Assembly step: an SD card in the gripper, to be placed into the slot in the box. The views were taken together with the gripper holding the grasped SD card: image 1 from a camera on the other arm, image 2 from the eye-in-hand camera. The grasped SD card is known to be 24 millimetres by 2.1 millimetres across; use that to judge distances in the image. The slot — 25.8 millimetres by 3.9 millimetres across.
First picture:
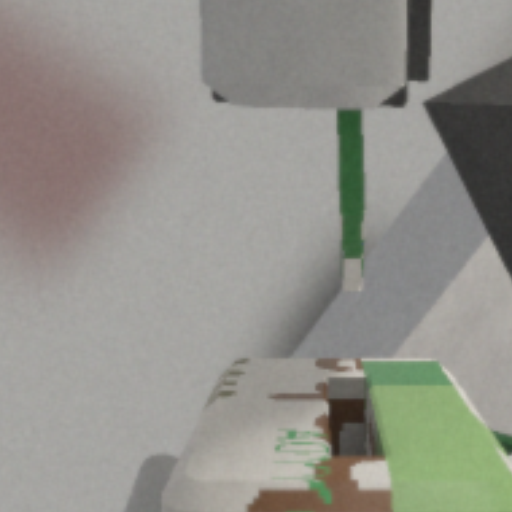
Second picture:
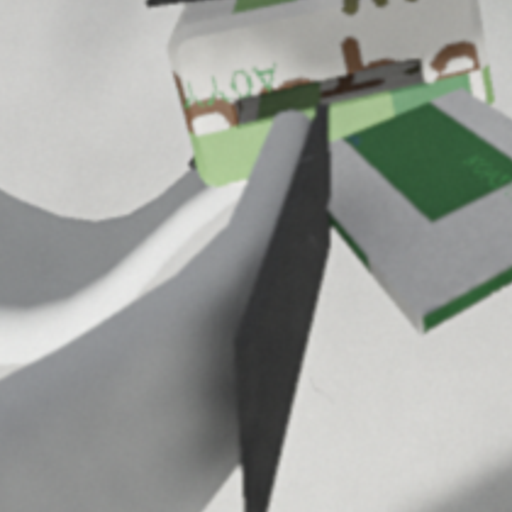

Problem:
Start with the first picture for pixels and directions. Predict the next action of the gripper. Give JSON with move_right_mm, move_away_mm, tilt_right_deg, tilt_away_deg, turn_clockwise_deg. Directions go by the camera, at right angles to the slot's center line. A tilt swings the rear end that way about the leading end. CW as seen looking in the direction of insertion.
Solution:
{"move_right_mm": -0.1, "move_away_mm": -5.8, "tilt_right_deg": 2, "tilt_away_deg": -22, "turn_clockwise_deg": -2}

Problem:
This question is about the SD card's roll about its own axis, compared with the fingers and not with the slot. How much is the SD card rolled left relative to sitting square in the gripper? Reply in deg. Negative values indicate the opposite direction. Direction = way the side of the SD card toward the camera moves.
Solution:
-10.9
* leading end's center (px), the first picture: (352,258)
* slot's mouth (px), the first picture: (351,407)
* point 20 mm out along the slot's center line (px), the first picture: (351,173)
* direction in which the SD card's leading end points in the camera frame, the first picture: [0.01, 0.93, -0.36]
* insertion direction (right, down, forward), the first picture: [0.00, 1.00, 0.01]
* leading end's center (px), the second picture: (380,128)
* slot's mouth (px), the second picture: (331,91)
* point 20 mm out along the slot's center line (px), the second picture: (334,173)
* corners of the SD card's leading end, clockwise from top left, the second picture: (286,159), (461,87), (463,102), (289,175)
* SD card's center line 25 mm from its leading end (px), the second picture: (493,223)
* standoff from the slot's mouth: 12.2 mm
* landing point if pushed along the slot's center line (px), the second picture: (373,84)
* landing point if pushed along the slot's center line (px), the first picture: (352,391)

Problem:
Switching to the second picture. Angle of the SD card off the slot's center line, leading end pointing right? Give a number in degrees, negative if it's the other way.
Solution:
-21.8

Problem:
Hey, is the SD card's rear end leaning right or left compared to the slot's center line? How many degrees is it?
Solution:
right, 21.8°
